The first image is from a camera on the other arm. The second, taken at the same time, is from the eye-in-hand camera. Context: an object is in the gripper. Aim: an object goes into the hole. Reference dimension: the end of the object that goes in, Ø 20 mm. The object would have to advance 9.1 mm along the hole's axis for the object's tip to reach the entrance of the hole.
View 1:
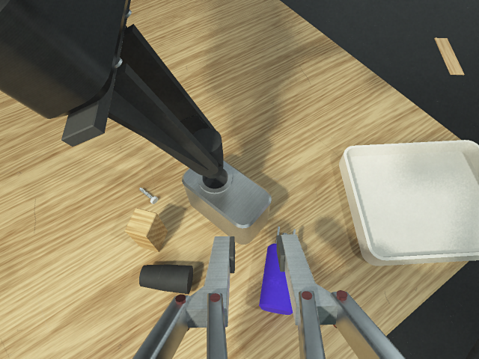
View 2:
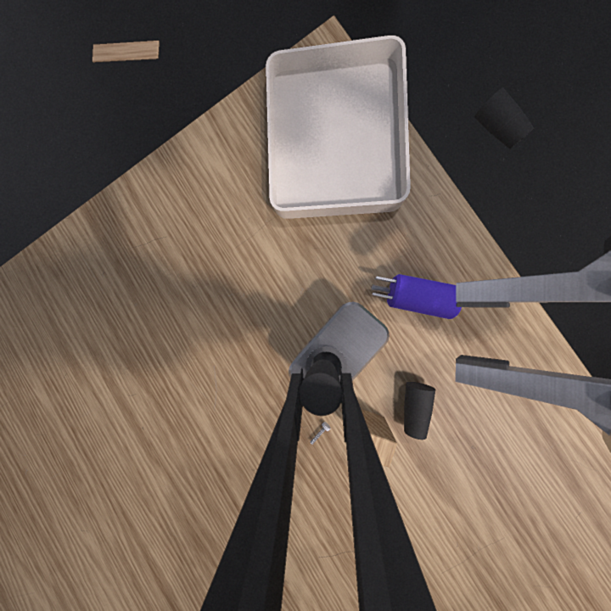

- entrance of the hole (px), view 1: [215, 177]
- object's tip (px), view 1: [212, 169]
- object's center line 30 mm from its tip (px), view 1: [207, 146]
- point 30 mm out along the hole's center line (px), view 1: [211, 156]
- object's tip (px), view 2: [323, 372]
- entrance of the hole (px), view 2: [326, 366]
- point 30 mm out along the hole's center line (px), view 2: [325, 379]
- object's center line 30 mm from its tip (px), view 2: [321, 389]
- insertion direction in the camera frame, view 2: [0.10, 0.01, 0.99]
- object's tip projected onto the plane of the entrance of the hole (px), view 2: [323, 368]
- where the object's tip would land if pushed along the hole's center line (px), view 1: [213, 175]

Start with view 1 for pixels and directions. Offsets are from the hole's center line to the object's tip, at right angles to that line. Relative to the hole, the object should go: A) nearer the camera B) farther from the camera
A

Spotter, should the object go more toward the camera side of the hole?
Yes

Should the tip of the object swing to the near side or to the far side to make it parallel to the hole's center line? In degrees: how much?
far side, 1°

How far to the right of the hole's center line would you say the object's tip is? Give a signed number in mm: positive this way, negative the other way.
-0.9
